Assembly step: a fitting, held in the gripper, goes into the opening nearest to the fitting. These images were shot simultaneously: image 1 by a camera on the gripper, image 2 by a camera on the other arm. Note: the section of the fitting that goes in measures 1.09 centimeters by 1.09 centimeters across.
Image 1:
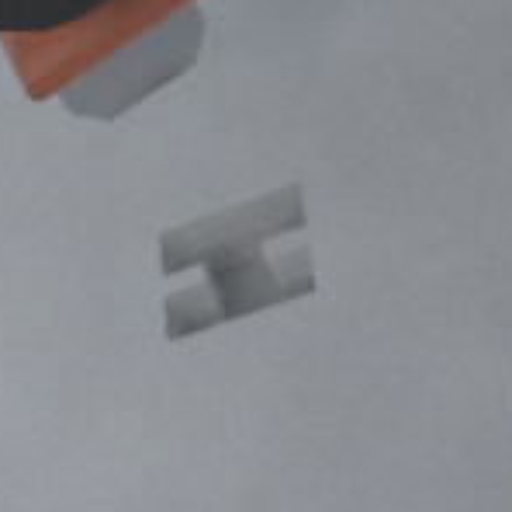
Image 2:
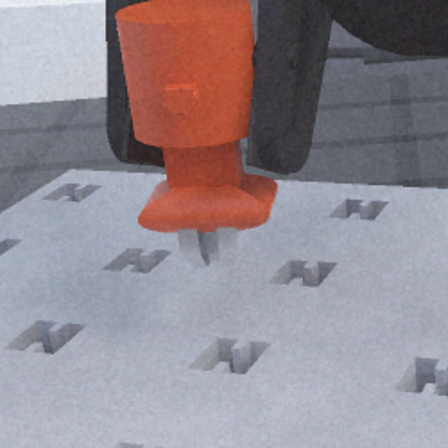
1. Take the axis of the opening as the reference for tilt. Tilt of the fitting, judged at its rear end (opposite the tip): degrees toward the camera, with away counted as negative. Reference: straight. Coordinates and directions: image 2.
2°

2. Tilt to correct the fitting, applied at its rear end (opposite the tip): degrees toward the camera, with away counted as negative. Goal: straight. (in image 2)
-2°

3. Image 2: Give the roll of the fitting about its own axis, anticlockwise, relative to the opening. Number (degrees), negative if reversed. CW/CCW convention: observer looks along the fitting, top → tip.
17

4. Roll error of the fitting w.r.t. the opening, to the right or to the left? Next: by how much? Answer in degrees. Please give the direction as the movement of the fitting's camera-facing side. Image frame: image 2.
right, 17 degrees

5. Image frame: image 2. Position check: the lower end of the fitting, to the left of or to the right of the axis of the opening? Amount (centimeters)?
right, 0.02 cm
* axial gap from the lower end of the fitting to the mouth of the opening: 2.08 cm

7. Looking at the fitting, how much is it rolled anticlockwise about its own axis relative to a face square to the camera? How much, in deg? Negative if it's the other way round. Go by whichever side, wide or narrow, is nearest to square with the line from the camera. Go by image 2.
-13

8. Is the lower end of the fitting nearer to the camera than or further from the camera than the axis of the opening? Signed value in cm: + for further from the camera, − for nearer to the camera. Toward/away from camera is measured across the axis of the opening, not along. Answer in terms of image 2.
0.06
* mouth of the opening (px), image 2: [230, 355]
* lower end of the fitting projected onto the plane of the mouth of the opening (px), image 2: [231, 353]
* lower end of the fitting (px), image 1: [136, 67]

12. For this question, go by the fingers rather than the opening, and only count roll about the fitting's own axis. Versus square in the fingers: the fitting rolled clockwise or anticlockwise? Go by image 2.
anticlockwise
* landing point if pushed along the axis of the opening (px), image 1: [241, 257]
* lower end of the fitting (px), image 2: [217, 258]
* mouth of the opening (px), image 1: [234, 260]
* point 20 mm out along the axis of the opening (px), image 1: [133, 79]

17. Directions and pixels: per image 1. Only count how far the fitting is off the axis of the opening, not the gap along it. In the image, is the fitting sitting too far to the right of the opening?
Yes

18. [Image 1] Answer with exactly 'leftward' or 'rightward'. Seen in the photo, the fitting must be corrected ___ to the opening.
leftward
